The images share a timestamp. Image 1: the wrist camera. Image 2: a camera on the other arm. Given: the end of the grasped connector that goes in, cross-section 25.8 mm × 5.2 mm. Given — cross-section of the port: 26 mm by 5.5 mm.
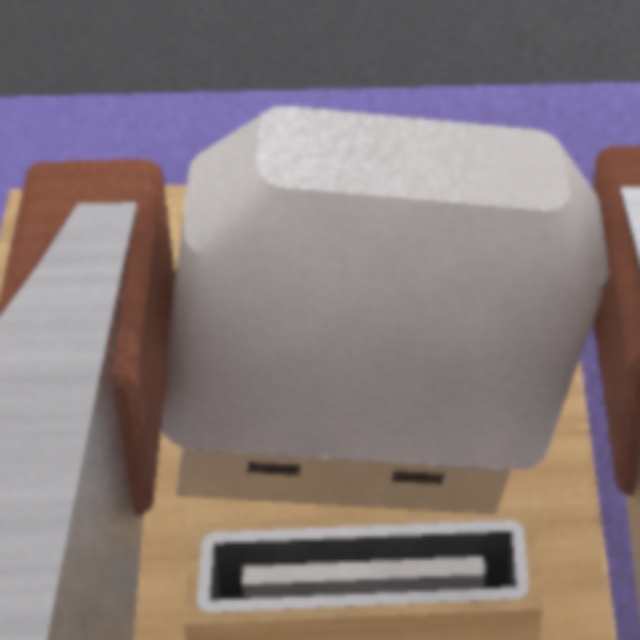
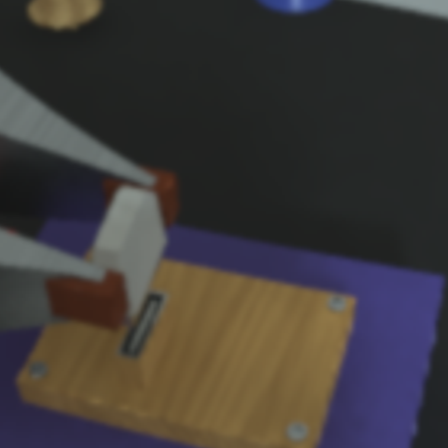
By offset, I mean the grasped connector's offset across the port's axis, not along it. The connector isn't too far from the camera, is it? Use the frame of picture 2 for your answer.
Yes, it is.
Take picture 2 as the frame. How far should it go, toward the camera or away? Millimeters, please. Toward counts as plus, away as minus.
+2 mm
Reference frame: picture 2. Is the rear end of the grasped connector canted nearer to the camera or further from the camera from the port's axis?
Nearer
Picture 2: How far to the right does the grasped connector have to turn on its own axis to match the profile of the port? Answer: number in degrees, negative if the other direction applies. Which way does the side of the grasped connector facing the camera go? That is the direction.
0
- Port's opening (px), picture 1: (363, 565)
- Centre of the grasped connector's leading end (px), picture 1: (338, 479)
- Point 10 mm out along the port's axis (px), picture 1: (361, 496)
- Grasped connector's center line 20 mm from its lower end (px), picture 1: (376, 319)
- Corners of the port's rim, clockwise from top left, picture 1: (213, 542), (512, 530), (517, 588), (208, 601)
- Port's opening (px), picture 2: (143, 323)
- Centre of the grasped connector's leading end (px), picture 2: (140, 291)
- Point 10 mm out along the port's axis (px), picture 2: (139, 302)
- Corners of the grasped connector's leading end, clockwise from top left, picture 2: (146, 256), (162, 259), (134, 328), (118, 325)
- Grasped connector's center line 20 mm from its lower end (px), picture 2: (129, 254)
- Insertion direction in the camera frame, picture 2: [0.00, 0.77, 0.64]
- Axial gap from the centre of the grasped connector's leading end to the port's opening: 13 mm
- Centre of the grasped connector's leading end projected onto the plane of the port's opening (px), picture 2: (144, 319)
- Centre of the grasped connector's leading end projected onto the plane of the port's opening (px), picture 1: (341, 568)
